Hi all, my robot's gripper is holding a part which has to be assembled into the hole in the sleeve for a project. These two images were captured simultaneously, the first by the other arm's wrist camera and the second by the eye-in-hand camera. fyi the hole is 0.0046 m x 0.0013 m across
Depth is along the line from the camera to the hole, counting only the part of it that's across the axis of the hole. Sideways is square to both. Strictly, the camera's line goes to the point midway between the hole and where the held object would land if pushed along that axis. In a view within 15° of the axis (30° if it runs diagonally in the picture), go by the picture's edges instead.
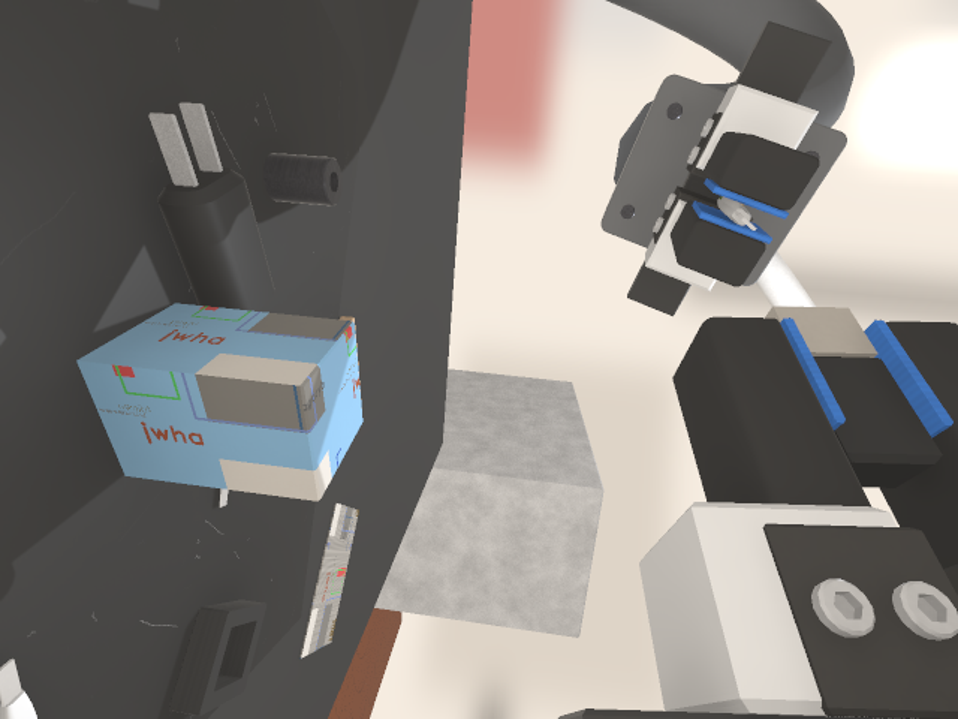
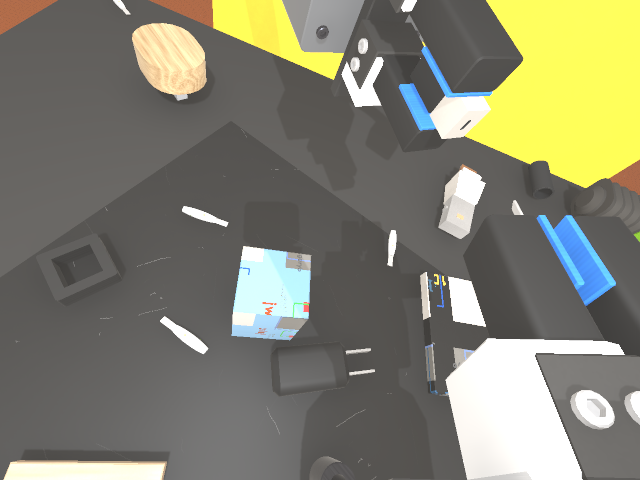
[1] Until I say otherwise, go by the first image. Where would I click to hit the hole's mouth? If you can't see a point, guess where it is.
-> (795, 325)
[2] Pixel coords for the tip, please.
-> (748, 224)
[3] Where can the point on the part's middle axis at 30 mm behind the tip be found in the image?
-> (727, 203)
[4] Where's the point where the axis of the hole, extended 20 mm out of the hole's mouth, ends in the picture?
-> (757, 253)
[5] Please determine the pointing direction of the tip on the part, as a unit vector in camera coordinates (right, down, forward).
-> [-0.29, 0.43, -0.86]
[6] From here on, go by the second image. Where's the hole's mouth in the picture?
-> (465, 125)
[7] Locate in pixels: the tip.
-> (513, 204)
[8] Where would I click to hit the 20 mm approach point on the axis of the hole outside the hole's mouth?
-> (494, 178)
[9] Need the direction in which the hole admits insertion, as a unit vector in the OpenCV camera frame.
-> [-0.31, -0.91, 0.28]
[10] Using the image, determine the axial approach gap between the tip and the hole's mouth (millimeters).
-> 29.7 mm
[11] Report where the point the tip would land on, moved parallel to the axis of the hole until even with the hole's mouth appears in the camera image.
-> (468, 122)
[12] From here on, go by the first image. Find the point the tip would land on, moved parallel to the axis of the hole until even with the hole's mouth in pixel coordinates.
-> (803, 326)
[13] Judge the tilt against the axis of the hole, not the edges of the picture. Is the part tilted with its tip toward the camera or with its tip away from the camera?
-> It's tilted 29° with its tip toward the camera.
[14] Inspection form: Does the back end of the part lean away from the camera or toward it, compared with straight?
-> The back end leans 29° away from the camera.
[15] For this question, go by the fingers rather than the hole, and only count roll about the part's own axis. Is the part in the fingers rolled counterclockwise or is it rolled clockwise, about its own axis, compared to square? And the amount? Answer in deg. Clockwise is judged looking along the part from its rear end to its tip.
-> counterclockwise, 19°
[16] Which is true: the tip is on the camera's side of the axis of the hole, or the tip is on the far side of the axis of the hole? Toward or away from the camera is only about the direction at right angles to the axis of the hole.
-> far side
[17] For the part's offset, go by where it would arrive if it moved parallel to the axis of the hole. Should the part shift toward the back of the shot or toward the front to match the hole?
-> Toward the front
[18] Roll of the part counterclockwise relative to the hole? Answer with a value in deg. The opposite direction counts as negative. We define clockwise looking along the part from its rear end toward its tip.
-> 32
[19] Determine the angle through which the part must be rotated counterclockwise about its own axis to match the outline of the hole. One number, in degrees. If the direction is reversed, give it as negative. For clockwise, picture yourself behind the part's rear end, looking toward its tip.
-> -32
